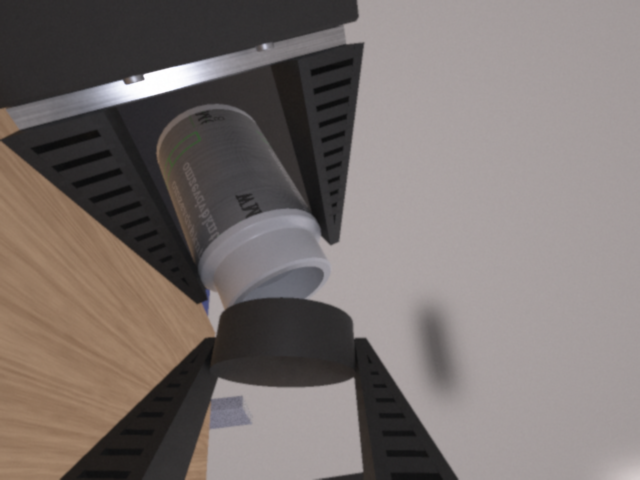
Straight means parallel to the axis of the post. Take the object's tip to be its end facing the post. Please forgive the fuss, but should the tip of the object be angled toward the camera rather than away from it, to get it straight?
Yes
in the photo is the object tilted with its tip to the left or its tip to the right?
right
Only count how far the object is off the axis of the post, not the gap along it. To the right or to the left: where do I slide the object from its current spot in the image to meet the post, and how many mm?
To the right, 3 mm
